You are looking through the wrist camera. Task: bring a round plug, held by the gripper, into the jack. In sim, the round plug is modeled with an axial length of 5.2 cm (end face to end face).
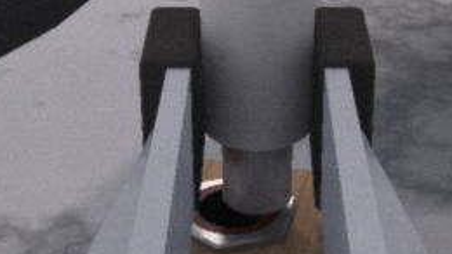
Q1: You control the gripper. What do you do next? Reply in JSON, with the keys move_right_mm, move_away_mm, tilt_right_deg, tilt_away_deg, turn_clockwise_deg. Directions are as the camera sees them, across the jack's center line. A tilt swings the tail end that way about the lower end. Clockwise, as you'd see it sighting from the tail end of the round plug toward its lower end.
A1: {"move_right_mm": -3.6, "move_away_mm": -1.0, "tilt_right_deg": 0, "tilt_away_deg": 0, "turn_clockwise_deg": 0}
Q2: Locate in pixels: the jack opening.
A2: (233, 207)
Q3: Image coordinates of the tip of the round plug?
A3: (257, 203)
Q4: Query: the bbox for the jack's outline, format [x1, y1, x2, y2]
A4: [197, 188, 269, 228]
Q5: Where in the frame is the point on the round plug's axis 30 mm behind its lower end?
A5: (257, 24)
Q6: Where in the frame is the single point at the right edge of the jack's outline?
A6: (269, 207)
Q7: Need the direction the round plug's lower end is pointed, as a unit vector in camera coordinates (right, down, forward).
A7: [0.00, 0.91, 0.42]
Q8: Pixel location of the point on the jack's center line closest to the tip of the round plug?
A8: (233, 207)
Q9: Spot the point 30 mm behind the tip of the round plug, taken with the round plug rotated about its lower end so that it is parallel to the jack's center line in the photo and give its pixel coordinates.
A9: (257, 24)
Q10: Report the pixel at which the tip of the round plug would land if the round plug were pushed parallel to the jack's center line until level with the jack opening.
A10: (257, 204)
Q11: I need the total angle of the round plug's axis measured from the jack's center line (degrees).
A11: 0.0°
